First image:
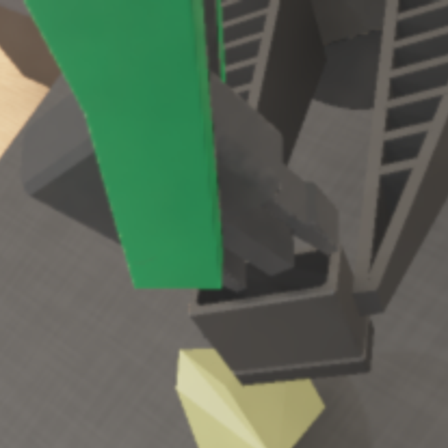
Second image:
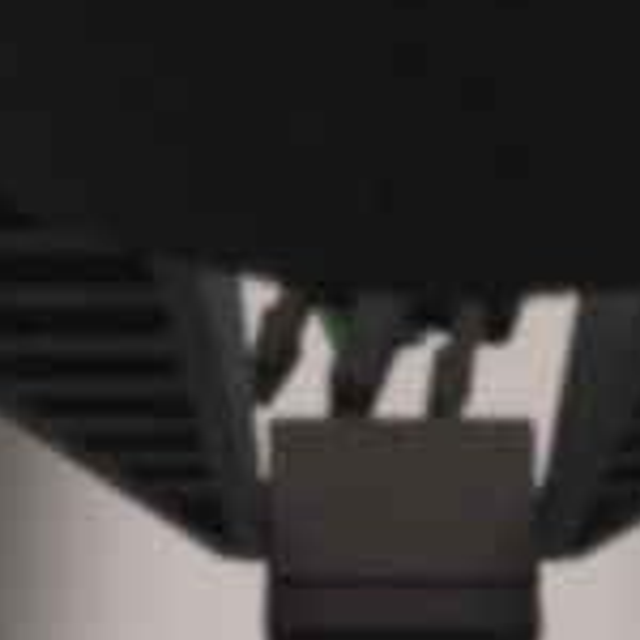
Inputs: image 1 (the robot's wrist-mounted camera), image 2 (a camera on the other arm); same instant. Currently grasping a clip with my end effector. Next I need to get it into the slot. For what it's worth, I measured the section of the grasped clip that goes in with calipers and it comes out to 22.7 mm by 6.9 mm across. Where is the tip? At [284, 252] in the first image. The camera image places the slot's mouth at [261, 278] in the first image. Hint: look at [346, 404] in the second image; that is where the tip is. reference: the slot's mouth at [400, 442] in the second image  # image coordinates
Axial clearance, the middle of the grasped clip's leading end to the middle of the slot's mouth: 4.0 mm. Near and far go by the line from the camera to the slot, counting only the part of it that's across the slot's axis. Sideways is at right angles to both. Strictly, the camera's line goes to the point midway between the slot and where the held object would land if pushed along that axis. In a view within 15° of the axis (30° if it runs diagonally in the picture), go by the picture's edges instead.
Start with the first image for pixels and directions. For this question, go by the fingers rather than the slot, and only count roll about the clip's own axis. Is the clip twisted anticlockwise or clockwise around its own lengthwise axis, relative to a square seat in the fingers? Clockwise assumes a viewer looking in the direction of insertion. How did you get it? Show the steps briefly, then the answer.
Across its tip, its midline runs from [284, 232] to [284, 272]
Square in the fingers, that would run from [281, 234] to [287, 271]
So it's rolled about 10° clockwise
Final answer: Clockwise
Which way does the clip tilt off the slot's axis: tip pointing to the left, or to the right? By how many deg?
Right, 21 degrees
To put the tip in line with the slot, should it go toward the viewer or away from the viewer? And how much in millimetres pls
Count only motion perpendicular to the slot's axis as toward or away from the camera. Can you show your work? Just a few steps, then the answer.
The first image: tip at [284, 252], slot at [261, 278]
The second image: tip at [346, 404], slot at [400, 442]
Let g be the gap along the axis, d the offset away from the first image's camera, and s the offset to the right in the first image
s ≈ 5.1 mm
In the first image it looks 1.5 mm out along the axis: 0.73 g + 0.68 d - 0.02 s = 1.5
In the second image it looks -5.4 mm across the axis (right is positive): 0.49 d - 0.87 s = -5.4
Solving: g = 4.0 mm, d = -2.0 mm
Final answer: Away, 2.0 mm
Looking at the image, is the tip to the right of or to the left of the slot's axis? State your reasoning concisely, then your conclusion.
Tip at [284, 252], slot at [261, 278]
Gap along the axis ≈ 4.0 mm
Pushed straight in, it lands at [292, 269]
Its miss has a component of 31.7 px to the right
Scale that way ≈ 6.2 px/mm
Offset = 31.7 / 6.2 = 5.1 mm
Final answer: Right
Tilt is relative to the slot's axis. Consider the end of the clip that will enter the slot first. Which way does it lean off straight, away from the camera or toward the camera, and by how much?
Away from the camera, 4°
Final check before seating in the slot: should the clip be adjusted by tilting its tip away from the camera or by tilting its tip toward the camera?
It should be adjusted by tilting its tip 4° toward the camera.
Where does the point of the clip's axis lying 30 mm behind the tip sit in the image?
[135, 150]
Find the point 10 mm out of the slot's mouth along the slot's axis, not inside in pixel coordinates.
[236, 234]
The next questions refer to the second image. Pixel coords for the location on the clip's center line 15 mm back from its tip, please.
[387, 305]
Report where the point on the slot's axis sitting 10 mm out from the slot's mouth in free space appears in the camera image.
[400, 356]
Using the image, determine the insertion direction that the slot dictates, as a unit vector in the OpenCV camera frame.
[0.00, 0.94, -0.35]
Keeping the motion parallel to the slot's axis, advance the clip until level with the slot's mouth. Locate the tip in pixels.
[346, 438]
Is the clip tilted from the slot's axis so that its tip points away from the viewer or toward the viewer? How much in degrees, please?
Toward, 14 degrees
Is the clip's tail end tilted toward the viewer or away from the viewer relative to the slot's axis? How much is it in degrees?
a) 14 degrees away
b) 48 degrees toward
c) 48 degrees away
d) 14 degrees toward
a
